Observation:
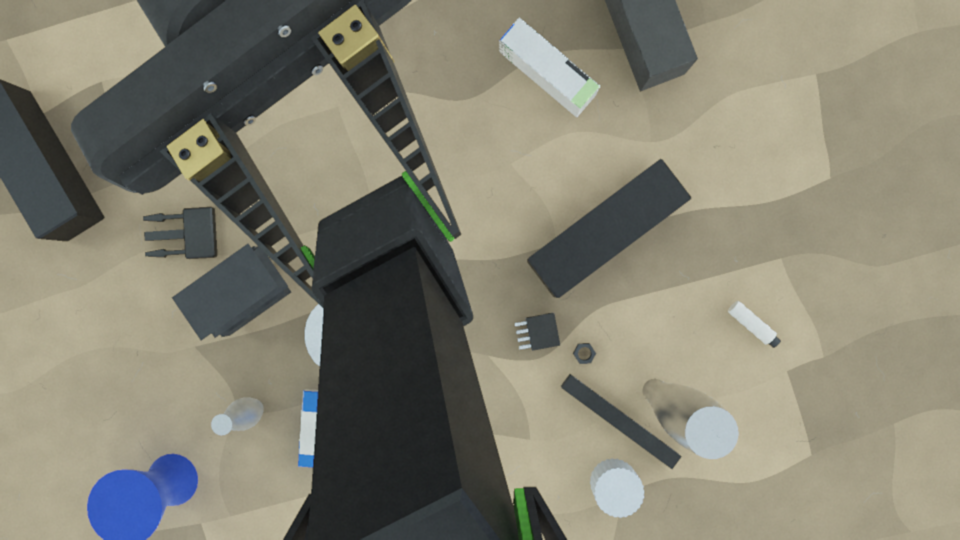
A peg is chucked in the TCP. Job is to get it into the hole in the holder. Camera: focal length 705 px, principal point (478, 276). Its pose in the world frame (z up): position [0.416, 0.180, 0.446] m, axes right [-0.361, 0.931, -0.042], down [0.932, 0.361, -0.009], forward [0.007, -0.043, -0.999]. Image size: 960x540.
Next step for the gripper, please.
It's lined up and straight, so push it straight in.
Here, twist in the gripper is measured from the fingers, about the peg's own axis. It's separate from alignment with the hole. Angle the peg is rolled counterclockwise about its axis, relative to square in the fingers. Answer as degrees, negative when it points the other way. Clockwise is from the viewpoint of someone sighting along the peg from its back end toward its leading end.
29
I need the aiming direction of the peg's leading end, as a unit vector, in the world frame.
[-0.36, -0.35, -0.87]
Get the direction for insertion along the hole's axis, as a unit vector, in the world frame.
[-0.36, -0.35, -0.87]
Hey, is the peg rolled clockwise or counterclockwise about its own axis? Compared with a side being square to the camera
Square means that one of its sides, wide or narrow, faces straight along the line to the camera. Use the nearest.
counterclockwise
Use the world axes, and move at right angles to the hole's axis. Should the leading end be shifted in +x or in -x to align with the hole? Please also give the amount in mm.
0.2 mm +x
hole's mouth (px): (395, 303)
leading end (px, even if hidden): (395, 307)
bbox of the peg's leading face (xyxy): [329, 249, 457, 361]
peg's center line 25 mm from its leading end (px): (400, 351)
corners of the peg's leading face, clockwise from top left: (329, 294), (412, 249), (457, 320), (378, 361)
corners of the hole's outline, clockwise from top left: (322, 289), (414, 239), (463, 317), (377, 363)
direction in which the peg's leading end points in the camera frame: [-0.16, -0.45, 0.88]
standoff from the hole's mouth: 3.0 mm
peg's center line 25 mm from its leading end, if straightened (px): (400, 351)
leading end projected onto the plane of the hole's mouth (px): (394, 303)
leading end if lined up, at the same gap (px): (395, 308)
